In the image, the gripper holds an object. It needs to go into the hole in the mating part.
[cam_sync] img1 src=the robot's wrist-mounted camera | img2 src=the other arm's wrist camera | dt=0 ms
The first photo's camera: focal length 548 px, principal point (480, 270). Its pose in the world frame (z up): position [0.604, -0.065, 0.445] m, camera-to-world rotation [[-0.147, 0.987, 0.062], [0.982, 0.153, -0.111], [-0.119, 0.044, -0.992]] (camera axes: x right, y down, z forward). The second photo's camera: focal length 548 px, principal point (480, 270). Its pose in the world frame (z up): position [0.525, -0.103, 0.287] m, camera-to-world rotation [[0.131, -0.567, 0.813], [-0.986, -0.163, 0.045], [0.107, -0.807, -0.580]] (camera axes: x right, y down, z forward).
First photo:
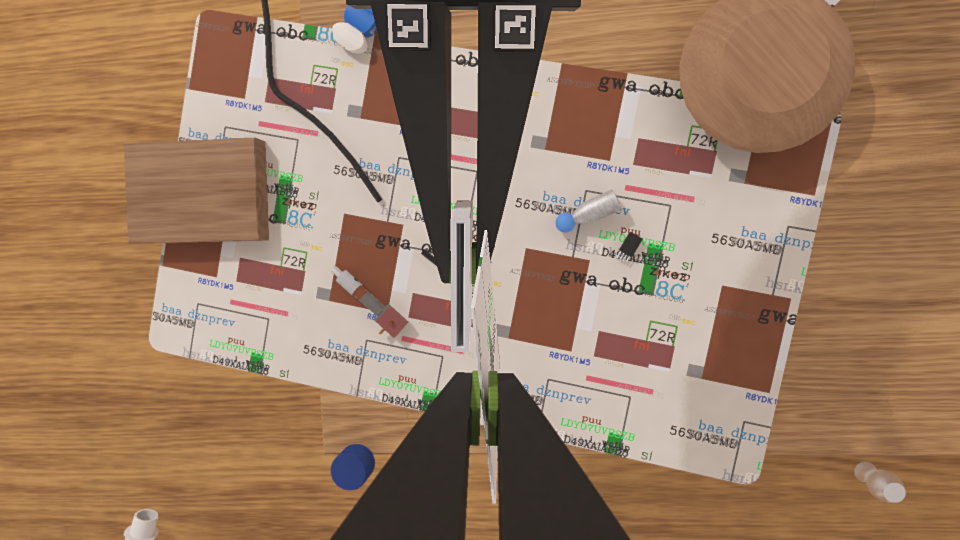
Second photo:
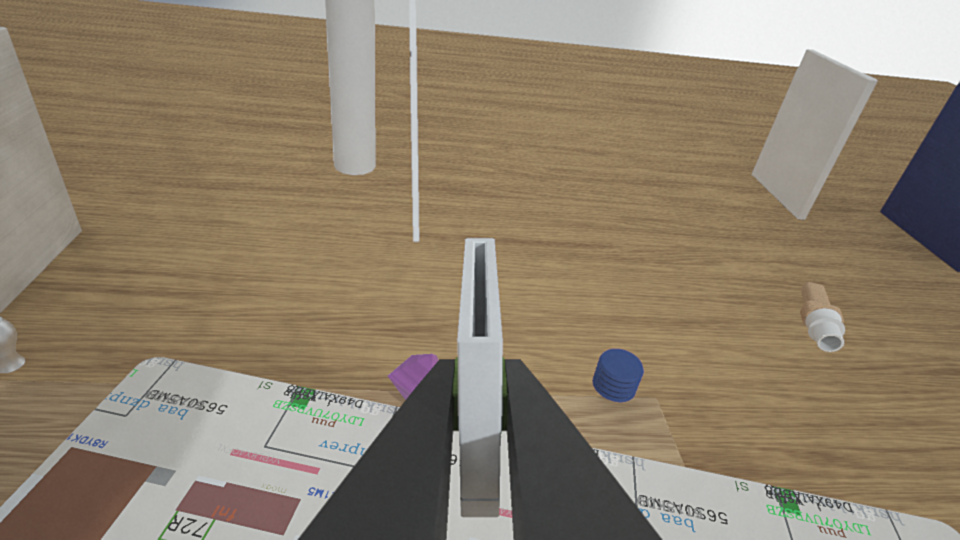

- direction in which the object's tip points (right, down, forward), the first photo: [0.05, -0.28, 0.96]
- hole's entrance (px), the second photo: (479, 278)

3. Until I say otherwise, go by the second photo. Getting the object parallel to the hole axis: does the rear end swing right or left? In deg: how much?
left, 1.6°

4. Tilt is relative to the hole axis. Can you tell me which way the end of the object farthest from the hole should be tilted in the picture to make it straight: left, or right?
Left
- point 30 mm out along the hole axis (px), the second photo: (479, 147)

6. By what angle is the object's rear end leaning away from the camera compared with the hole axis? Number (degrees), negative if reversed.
-1.5
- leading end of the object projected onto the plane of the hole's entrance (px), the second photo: (419, 283)

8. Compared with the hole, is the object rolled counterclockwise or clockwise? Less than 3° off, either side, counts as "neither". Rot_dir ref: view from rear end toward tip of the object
counterclockwise

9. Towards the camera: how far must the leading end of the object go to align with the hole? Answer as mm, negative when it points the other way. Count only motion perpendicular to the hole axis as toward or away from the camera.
-2.2

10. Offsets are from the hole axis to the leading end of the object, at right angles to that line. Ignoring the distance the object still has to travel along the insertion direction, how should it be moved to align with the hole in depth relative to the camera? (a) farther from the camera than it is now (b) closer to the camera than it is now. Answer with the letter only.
a
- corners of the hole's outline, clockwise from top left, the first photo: (456, 223), (463, 223), (463, 346), (456, 346)
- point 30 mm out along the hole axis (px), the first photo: (456, 313)
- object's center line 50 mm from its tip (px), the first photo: (488, 349)
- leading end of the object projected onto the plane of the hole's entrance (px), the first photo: (492, 281)
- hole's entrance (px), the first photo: (460, 287)
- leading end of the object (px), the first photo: (492, 296)
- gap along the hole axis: 19.3 mm
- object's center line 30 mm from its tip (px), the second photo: (413, 48)
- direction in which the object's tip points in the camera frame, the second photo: [-0.03, 0.93, 0.38]

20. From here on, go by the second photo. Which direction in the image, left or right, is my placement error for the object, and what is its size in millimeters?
Left, 13.9 mm

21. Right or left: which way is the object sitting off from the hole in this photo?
left
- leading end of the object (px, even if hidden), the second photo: (415, 200)

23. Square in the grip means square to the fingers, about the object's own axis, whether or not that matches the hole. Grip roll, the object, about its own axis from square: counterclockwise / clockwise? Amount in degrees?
counterclockwise, 6.4°
